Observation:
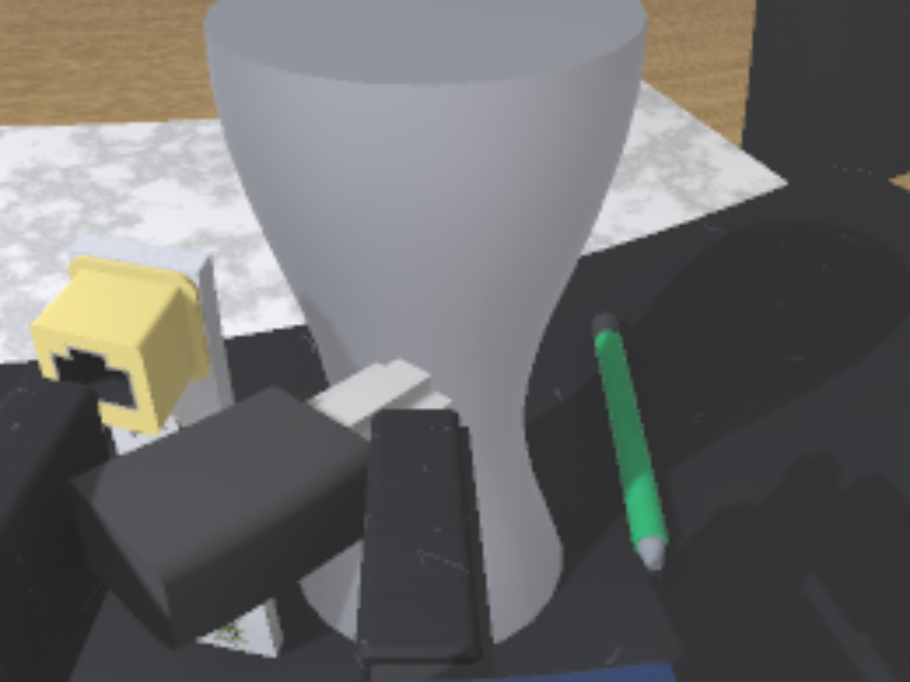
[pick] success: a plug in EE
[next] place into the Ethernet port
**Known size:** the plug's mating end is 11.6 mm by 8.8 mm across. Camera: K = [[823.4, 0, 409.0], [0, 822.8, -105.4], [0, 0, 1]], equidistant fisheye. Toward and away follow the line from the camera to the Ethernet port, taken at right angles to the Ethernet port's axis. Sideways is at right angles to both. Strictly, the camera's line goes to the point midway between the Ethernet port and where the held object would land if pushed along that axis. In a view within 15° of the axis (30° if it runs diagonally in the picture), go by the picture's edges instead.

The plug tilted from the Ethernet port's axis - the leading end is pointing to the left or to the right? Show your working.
Leading end at (414, 401)
30 mm back along its center line: (214, 518)
If it were straight, that would be at (370, 600)
The difference has a component of 168.3 px to the left
At about 10.59 px/mm, that's 168.3 / 10.59 = 15.9 mm
Its rear end leans asin(15.9 / 30) = 32° that way, so its leading end points to the right
Answer: right
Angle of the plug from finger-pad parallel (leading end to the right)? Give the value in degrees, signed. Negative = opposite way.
40
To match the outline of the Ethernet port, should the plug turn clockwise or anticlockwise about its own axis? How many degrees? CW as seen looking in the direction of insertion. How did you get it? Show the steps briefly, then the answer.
Across its leading end, its midline runs from (377, 381) to (452, 420)
Matched to the Ethernet port, that would run from (377, 382) to (452, 419)
So it's rolled about 1° clockwise
Answer: anticlockwise, 1 degree
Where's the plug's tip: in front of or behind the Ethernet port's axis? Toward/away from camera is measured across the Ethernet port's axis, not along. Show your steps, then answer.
Leading end at (414, 401), Ethernet port at (93, 382)
Gap along the axis ≈ 4.8 mm
Pushed straight in, it lands at (419, 376)
Its miss has a component of 142.5 px toward the viewer
Scale that way ≈ 4.91 px/mm
Offset = 142.5 / 4.91 = 29.0 mm
Answer: in front
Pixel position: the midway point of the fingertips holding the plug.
(240, 487)
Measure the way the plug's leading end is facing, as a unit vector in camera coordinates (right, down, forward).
[0.64, -0.01, 0.77]
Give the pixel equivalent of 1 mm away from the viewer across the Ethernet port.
4.1
